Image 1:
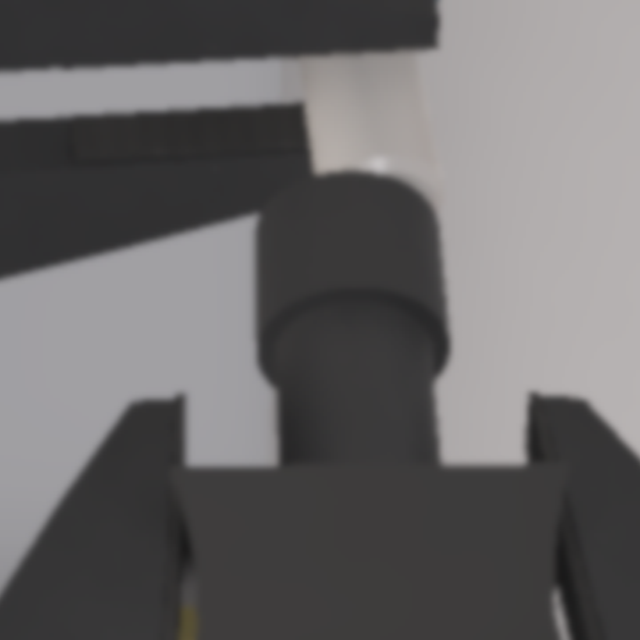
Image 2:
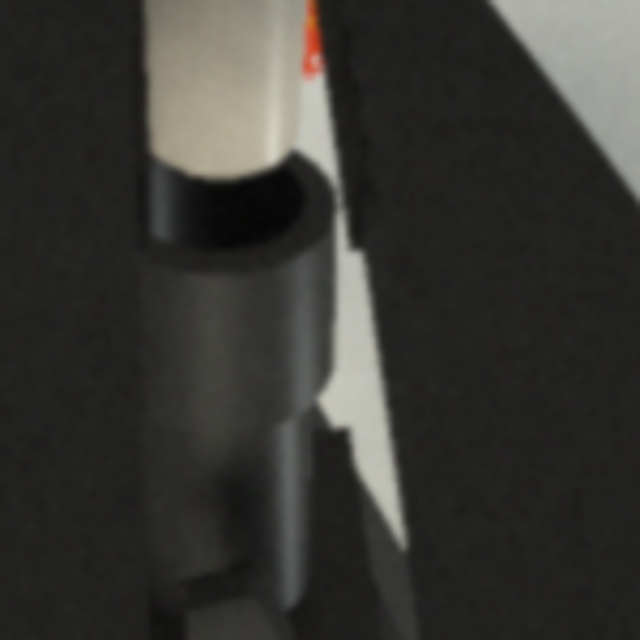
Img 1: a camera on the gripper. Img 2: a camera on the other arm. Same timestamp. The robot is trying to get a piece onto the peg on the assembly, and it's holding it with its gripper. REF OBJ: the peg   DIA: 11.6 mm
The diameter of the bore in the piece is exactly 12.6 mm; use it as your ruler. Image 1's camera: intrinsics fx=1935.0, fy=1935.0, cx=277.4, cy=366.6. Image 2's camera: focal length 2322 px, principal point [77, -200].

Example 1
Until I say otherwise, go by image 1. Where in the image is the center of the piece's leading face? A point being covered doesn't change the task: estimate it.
[347, 233]
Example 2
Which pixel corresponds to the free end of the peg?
[384, 208]
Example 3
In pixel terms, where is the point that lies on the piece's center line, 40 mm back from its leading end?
[367, 604]
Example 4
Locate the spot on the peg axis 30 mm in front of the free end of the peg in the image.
[431, 475]
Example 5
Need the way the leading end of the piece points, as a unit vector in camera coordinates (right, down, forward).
[-0.02, -0.77, 0.64]
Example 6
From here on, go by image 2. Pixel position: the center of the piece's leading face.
[218, 197]
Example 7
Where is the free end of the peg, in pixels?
[218, 133]
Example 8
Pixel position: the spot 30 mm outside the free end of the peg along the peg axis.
[207, 431]
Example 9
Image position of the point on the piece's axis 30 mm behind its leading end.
[220, 516]
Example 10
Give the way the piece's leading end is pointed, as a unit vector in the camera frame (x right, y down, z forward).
[-0.03, -0.90, -0.44]
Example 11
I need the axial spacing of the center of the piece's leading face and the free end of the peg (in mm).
2.7 mm
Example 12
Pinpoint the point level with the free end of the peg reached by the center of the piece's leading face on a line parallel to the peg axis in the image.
[219, 167]
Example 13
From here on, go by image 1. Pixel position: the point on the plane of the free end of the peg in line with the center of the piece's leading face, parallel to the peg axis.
[343, 211]
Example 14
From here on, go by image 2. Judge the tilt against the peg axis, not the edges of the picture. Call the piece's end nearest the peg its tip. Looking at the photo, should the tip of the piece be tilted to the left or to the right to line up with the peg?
To the right.
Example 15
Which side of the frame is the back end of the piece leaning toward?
Right
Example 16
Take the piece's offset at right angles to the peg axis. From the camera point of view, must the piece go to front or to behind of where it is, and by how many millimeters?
To behind, 3.8 mm
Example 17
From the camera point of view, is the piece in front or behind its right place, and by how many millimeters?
In front, 3.8 mm
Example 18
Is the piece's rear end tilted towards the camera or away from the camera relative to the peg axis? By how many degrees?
Towards, 5°
